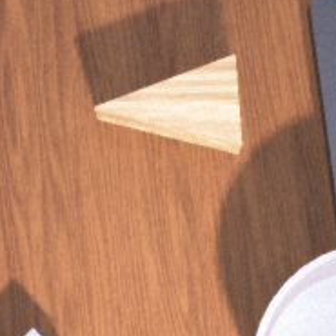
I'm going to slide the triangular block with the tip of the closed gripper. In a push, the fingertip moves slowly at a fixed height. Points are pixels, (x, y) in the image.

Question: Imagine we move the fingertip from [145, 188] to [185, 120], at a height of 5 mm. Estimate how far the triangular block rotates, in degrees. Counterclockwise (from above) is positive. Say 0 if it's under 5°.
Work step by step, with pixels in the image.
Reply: In the image, it goes mostly up.
The center of mass is at [189, 107]. Projected to the push's height, it's at [189, 112].
The push's line passes through the center of mass.
Pushing up, through the center of mass, slides it with almost no turn.
Answer: 0
